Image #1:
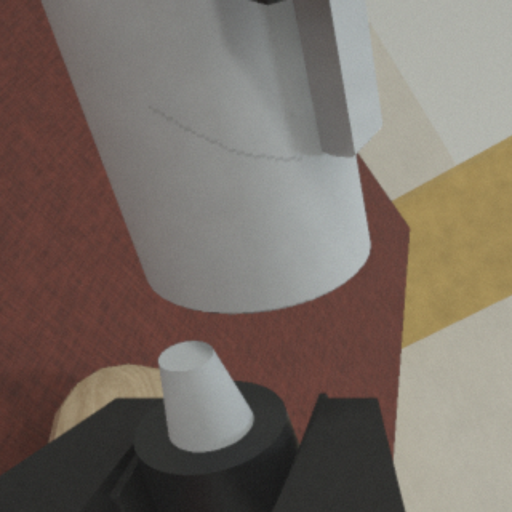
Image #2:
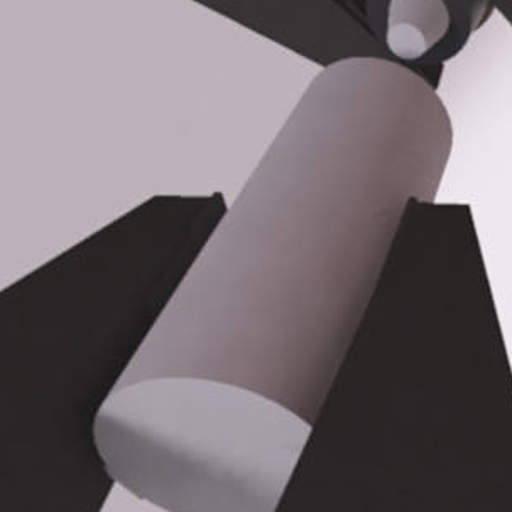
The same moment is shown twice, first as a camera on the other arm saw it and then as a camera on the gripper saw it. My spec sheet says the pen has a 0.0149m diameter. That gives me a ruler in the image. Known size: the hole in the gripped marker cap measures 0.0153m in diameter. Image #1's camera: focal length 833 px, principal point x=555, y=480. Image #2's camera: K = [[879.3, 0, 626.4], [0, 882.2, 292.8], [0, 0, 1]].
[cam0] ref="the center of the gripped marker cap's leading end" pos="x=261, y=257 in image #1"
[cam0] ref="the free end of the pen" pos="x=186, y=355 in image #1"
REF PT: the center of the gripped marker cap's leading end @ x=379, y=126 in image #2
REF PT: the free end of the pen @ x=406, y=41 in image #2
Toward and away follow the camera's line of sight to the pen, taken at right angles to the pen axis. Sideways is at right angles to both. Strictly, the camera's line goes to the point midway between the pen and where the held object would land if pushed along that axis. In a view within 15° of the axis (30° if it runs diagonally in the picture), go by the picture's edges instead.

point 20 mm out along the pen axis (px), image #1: x=96, y=114
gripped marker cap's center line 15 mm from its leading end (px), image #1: x=210, y=64
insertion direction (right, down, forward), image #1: [0.00, 0.72, 0.69]
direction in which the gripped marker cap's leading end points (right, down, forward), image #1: [0.00, 0.72, 0.69]
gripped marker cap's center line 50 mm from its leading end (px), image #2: x=222, y=452
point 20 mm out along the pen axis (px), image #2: x=364, y=124
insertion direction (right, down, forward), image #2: [0.02, -0.64, 0.76]
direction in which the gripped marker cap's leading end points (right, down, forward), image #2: [0.02, -0.64, 0.76]
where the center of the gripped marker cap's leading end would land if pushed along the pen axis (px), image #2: x=392, y=98
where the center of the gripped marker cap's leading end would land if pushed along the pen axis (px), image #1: x=280, y=327
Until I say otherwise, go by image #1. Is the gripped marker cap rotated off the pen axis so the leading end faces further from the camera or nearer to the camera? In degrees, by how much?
0.0°
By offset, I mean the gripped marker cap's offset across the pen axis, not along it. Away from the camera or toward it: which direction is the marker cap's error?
Away from the camera.
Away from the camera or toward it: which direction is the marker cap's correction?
Toward the camera.
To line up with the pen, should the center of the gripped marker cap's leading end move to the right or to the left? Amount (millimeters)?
left, 8.2 mm
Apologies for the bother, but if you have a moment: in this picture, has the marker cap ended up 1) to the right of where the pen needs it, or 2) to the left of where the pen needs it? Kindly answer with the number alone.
1
